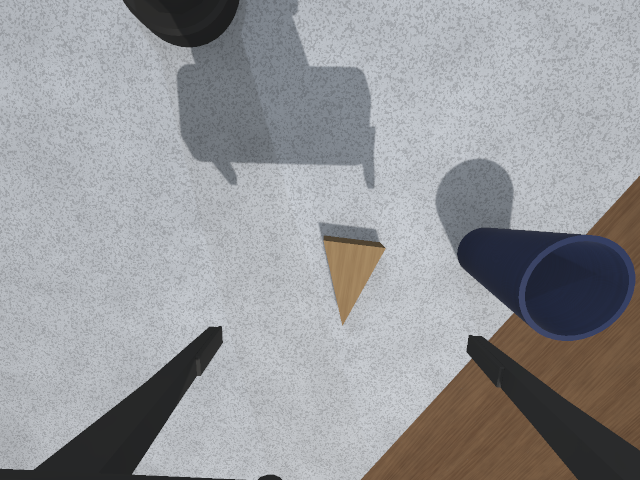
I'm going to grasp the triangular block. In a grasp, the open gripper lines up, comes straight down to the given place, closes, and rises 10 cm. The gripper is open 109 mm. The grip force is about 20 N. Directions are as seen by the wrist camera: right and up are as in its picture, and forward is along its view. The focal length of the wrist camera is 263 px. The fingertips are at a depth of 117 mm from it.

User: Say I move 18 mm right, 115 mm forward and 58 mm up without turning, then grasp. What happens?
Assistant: The fingers miss it, and close on air.
